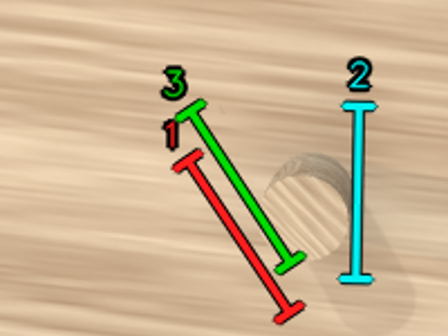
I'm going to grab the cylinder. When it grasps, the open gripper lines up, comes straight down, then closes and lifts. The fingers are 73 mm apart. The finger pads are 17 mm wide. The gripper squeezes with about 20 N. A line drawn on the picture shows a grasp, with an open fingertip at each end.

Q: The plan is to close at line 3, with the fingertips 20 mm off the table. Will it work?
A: No
